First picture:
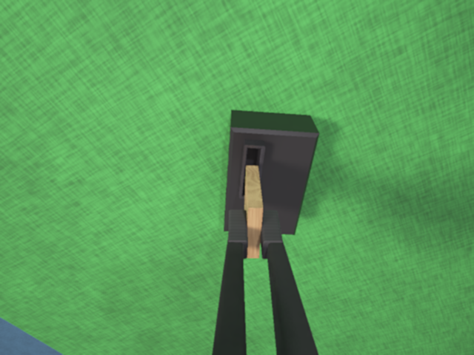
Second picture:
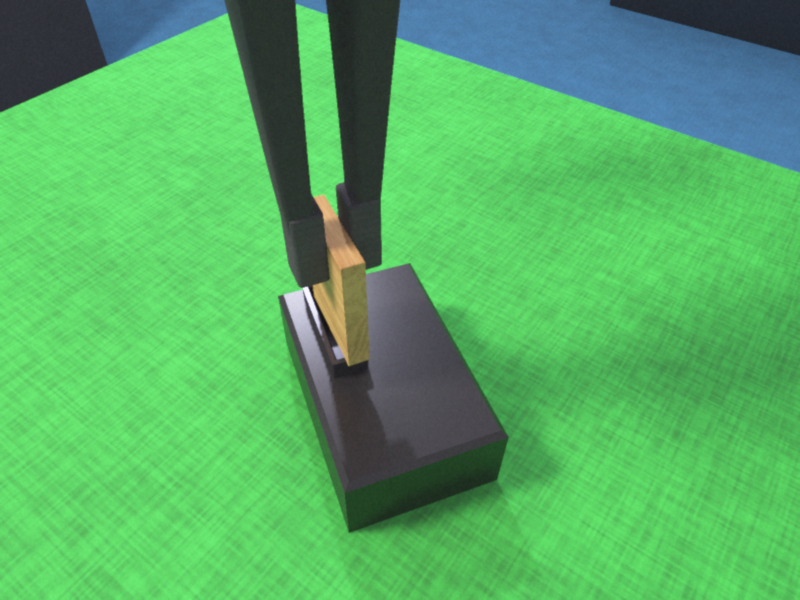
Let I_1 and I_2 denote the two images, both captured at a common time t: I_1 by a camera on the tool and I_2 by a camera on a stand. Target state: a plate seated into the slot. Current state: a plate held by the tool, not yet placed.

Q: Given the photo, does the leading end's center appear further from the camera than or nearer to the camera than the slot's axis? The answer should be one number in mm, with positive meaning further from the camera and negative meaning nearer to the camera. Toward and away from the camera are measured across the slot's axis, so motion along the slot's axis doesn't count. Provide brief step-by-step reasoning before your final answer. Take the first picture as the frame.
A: The first picture: leading end at (250, 189), slot at (251, 173)
The second picture: leading end at (340, 326), slot at (333, 317)
Let g be the gap along the axis, d the offset away from the first picture's camera, and s the offset to the right in the first picture
s ≈ -1.0 mm
In the first picture it looks 9.4 mm out along the axis: 0.55 g + 0.84 d = 9.4
In the second picture it looks -3.1 mm out along the axis: 0.67 g - 0.69 d + 0.27 s = -3.1
Solving: g = 4.4 mm, d = 8.3 mm
=> 8.3
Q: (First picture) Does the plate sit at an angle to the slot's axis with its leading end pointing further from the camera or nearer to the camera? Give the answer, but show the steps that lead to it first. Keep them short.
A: If it were straight, the plate would be seen about 36° from end-on
It's seen about 34° from end-on
Its back end leans 36 - 34 = 2° nearer to the camera, so its leading end points further from the camera
=> further
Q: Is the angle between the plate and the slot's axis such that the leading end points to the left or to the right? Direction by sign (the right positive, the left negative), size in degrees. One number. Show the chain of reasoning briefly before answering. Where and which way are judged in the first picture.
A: Leading end at (250, 189)
30 mm back along its center line: (253, 221)
If it were straight, that would be at (253, 222)
The difference has a component of 0.2 px to the right
At about 1.91 px/mm, that's 0.2 / 1.91 = 0.1 mm
Its back end leans asin(0.1 / 30) = 0° that way
=> 0
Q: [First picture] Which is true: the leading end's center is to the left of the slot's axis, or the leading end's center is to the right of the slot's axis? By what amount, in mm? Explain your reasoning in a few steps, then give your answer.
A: Leading end at (250, 189), slot at (251, 173)
Gap along the axis ≈ 4.4 mm
Pushed straight in, it lands at (250, 185)
Its miss has a component of 1.7 px to the left
Scale that way ≈ 1.64 px/mm
Offset = 1.7 / 1.64 = 1.0 mm
=> left, 1.0 mm
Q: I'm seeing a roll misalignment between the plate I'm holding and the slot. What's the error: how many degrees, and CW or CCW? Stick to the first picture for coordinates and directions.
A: 3° CCW
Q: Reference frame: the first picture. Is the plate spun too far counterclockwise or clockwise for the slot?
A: Counterclockwise
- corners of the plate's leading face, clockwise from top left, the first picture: (246, 165), (258, 165), (255, 211), (244, 210)
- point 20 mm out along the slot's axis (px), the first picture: (252, 193)
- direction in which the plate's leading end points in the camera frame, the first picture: [0.00, -0.53, 0.85]
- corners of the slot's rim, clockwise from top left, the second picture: (308, 286), (330, 281), (360, 351), (336, 358)
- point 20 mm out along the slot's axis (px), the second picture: (329, 275)
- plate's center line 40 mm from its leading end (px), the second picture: (331, 229)
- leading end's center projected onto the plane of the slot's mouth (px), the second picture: (341, 335)
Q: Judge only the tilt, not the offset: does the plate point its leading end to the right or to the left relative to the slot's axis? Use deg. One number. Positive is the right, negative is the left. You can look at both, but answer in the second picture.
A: 0
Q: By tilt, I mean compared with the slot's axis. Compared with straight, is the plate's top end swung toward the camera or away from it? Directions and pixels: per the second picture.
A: The top end is swung away from the camera.
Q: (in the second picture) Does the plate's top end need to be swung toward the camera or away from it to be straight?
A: The top end needs to be swung toward the camera.
